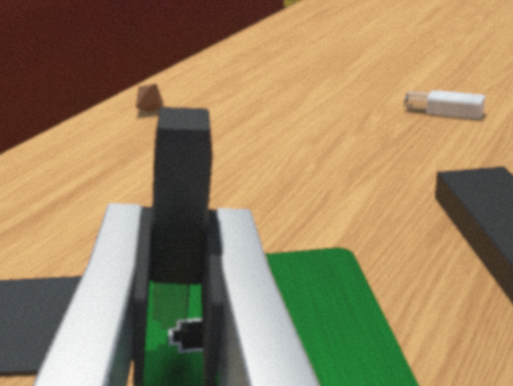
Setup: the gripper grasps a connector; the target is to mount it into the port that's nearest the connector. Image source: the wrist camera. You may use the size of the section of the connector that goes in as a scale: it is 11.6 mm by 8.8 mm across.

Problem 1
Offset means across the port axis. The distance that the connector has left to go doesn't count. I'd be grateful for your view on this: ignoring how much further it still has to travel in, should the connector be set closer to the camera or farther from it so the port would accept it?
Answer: farther
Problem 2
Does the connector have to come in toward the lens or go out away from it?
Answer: out
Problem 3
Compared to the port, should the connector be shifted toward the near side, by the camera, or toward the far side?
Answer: Toward the far side, 2.1 mm.
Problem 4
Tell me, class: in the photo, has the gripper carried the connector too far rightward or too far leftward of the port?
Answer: It has carried it too far leftward.
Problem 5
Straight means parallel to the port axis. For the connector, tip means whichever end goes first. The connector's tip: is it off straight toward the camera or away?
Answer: Away, by 3°.
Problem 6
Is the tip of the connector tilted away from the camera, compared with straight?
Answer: Yes
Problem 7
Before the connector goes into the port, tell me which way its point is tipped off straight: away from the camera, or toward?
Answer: Away
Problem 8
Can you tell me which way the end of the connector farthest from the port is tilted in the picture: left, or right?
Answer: Right
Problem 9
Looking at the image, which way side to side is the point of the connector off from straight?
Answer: Left
